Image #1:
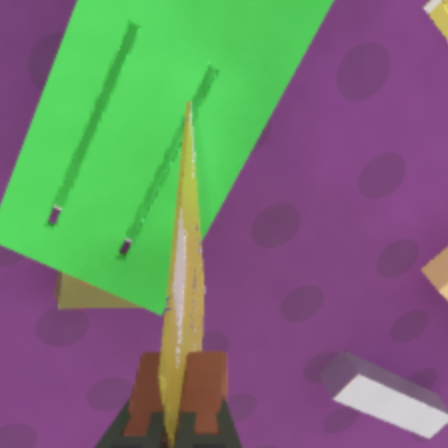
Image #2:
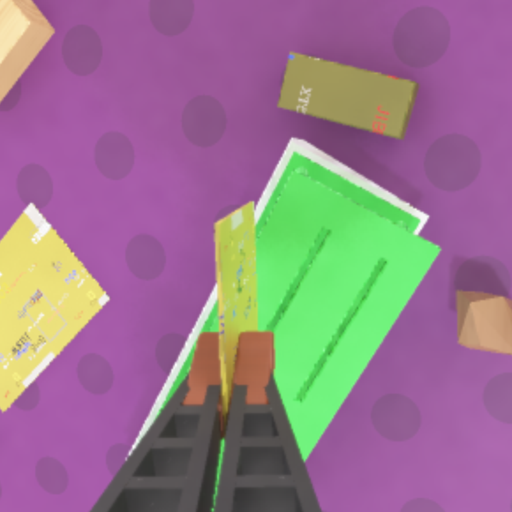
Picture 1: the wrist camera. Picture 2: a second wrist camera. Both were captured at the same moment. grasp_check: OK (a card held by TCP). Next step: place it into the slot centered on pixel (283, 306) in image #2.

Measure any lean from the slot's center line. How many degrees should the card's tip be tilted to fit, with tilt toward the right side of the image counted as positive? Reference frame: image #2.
-2°

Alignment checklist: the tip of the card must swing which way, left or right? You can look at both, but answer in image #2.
left

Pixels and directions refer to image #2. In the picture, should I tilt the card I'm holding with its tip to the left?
Yes

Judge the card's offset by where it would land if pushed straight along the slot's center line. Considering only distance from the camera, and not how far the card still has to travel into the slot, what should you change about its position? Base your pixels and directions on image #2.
Move it farther from the camera

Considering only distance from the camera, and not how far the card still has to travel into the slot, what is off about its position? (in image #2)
It is too close to the camera

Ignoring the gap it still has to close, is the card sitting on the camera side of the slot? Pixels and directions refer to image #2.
Yes

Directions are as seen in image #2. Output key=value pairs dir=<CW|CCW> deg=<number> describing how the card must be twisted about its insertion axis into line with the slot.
dir=CW deg=29

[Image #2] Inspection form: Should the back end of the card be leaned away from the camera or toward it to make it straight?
The back end should be leaned 10° away from the camera.

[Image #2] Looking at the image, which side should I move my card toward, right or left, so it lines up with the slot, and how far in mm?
Right, 8.9 mm

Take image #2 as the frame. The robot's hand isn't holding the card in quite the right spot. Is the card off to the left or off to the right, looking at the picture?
It's off to the left.
